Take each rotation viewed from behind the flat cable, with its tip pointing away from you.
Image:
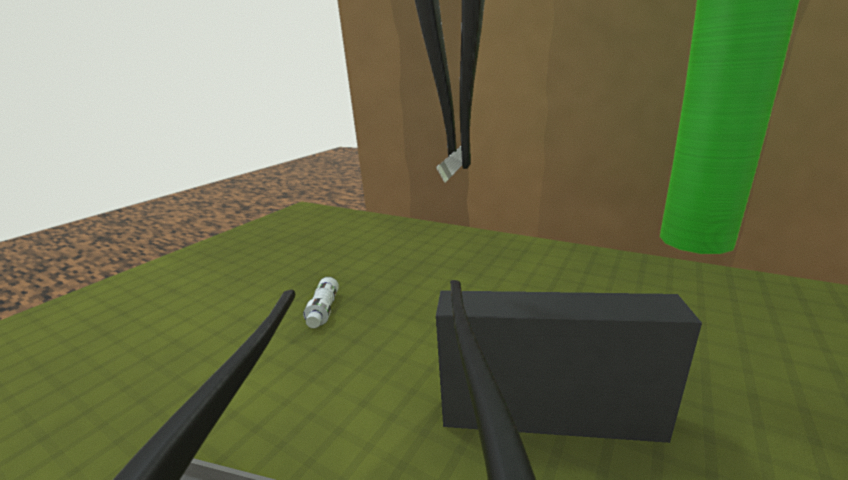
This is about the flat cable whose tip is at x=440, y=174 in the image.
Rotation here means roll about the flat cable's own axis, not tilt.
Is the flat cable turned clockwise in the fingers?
yes
